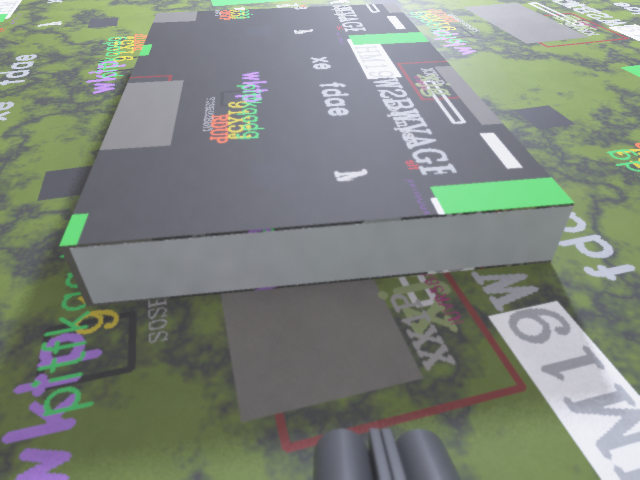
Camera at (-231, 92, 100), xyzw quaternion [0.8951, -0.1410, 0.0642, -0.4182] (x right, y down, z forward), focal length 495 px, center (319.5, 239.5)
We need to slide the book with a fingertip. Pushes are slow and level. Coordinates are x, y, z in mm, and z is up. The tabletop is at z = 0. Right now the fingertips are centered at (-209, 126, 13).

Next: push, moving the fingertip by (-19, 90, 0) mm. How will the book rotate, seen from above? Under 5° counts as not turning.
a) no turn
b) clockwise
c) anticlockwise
b

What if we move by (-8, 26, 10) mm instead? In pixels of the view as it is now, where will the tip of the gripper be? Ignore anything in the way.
(293, 342)

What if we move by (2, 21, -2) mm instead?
(348, 384)
